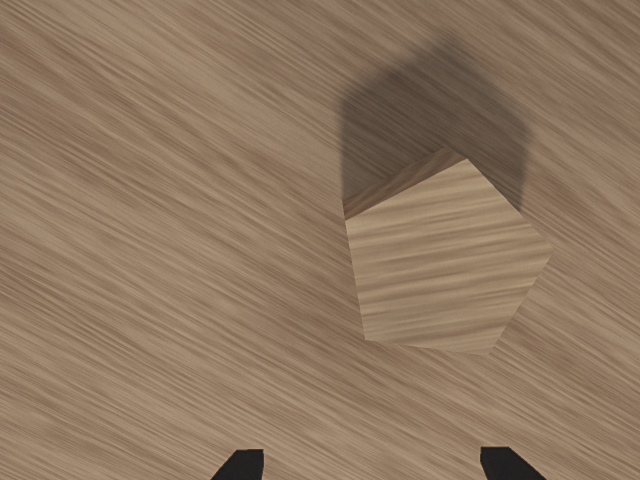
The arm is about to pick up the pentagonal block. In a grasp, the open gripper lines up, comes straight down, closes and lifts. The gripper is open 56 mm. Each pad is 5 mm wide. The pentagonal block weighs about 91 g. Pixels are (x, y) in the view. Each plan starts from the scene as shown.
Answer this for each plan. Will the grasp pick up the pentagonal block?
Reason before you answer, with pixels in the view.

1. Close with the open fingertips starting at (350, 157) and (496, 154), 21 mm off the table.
Way in: clear.
The fingers overlap it by 17 mm from their tips.
They only catch its edge, so the first finger pushes it aside.
Answer: No

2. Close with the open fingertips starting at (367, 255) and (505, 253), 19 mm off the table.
Way in: a finger hits the pentagonal block at (521, 263).
Answer: No
